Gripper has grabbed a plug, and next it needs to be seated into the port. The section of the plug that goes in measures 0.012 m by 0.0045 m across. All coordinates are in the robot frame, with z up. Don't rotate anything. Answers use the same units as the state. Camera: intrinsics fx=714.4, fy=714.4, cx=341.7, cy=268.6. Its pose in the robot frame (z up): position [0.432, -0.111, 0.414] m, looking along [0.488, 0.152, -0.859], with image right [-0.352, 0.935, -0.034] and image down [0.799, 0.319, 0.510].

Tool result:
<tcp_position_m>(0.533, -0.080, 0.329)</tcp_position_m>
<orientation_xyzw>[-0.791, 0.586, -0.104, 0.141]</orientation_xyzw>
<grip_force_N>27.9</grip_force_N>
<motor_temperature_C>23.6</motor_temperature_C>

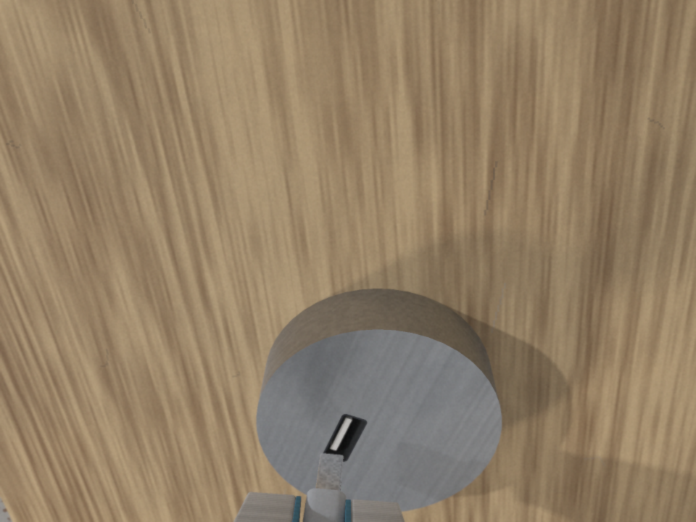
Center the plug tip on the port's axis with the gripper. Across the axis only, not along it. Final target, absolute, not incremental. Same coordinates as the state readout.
(0.534, -0.077, 0.329)
